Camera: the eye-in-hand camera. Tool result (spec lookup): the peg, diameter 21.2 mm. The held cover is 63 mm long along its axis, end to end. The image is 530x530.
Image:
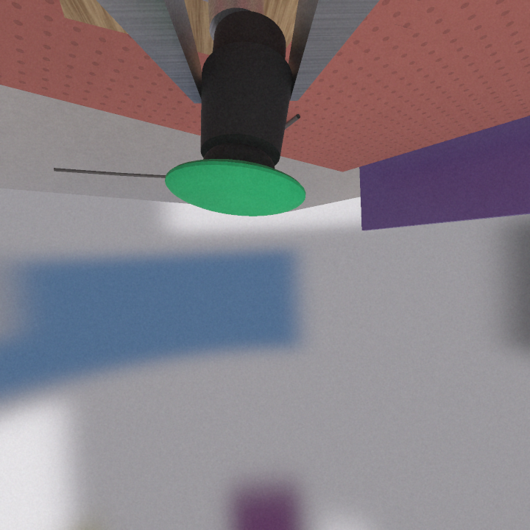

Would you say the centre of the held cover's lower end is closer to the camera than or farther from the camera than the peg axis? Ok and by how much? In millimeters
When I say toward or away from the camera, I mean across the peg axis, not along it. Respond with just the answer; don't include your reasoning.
0 mm
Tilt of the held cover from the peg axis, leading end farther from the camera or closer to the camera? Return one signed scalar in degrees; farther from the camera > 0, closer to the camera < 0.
6
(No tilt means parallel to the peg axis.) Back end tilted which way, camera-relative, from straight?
Toward the camera.
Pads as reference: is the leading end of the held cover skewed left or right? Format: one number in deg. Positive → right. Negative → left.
7
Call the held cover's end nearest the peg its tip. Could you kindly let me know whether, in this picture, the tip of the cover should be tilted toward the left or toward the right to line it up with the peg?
The tip should be tilted toward the left.
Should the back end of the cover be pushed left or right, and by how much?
Right, 7°
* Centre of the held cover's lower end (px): [250, 45]
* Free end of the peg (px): [237, 32]
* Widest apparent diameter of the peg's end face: 56 px
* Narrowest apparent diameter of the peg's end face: 44 px
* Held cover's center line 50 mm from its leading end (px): [238, 170]
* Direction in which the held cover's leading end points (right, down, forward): [0.08, -0.99, 0.09]
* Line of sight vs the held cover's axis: 48 degrees
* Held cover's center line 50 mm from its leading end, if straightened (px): [256, 175]
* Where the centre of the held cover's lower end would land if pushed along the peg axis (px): [249, 32]
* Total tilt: 10 degrees
